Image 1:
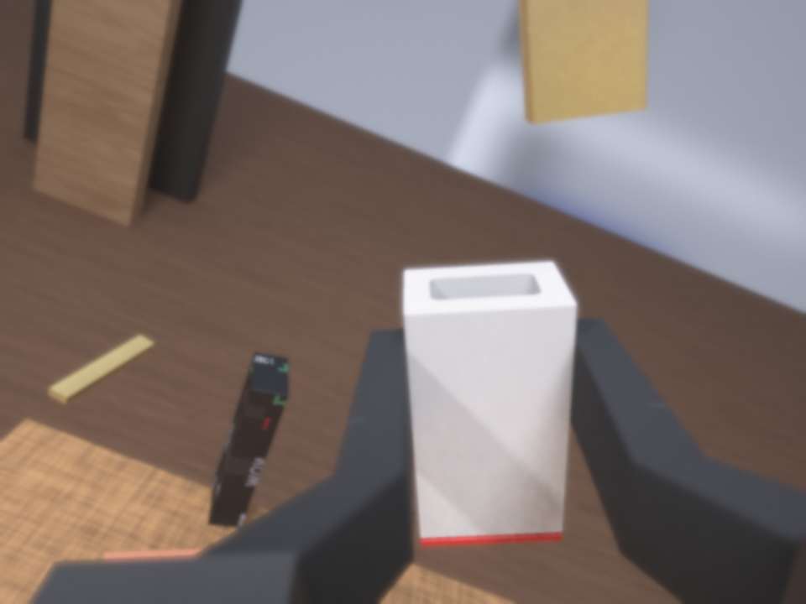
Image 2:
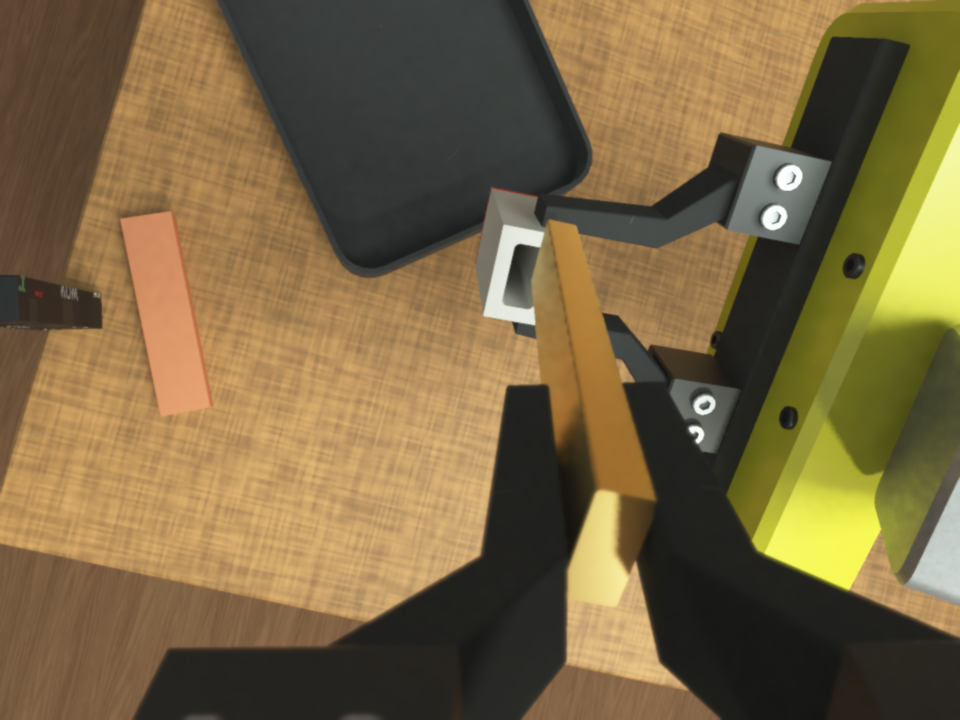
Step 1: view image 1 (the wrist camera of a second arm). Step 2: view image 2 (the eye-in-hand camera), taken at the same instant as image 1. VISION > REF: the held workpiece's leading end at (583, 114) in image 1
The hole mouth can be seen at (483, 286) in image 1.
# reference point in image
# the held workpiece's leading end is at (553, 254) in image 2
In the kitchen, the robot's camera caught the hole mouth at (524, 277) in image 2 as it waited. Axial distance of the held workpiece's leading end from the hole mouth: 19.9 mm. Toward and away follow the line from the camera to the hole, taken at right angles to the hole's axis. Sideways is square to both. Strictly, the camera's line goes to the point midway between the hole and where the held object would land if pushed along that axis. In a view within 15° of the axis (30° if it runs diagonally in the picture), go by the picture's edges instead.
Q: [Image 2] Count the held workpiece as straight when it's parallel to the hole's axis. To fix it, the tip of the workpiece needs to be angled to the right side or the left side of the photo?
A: It needs to be angled to the left side.
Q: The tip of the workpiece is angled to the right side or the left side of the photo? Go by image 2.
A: It is angled to the right side.
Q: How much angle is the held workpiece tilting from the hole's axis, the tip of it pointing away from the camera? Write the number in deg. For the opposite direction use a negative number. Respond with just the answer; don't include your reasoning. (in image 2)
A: -1
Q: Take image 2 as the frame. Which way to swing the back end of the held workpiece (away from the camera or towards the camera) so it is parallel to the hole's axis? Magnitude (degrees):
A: 1° towards
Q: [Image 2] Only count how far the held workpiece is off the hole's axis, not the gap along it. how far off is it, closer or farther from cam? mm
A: closer, 8.6 mm
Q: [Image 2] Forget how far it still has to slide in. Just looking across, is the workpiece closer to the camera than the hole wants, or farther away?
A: closer
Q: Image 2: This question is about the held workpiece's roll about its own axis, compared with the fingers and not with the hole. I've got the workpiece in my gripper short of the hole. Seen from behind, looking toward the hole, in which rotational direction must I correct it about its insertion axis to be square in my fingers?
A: Counter-clockwise
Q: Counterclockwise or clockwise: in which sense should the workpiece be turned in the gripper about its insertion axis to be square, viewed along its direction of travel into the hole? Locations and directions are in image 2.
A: Counterclockwise
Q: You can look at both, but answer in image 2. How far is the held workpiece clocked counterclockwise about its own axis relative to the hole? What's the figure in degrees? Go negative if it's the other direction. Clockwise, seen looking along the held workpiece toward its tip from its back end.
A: 0
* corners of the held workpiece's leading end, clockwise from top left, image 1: (523, 119), (631, 105), (647, 109), (532, 124)
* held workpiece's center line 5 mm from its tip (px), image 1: (582, 65)
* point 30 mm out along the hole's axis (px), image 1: (480, 18)
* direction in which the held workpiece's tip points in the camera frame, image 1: [0.13, 0.92, 0.37]
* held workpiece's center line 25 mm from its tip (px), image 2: (563, 313)
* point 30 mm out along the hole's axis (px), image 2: (543, 333)
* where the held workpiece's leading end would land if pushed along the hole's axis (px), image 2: (538, 226)
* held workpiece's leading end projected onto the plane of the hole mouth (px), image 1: (573, 282)
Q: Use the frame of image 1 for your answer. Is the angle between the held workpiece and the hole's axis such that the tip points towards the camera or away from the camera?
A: towards
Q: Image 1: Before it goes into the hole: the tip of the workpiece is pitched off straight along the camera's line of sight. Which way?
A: Toward the lens
